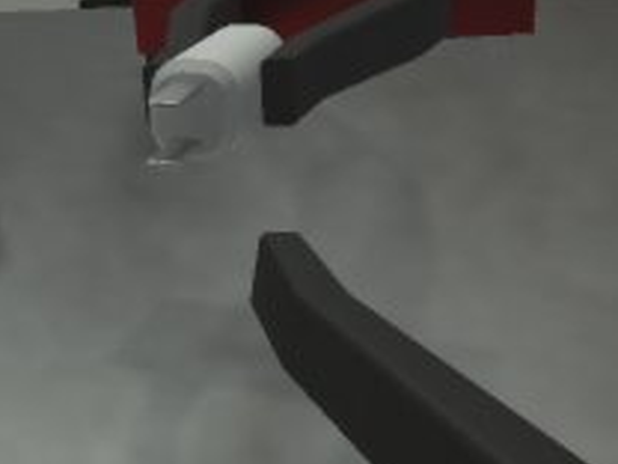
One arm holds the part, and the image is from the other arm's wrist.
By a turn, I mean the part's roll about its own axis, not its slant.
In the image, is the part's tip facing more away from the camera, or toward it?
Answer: Toward
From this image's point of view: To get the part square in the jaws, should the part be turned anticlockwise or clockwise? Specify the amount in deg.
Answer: 6° anticlockwise
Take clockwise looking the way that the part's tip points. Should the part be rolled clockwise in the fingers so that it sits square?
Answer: Yes
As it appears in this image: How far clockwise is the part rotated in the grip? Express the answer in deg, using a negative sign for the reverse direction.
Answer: +6
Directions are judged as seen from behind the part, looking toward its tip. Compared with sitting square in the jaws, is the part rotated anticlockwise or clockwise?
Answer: Anticlockwise
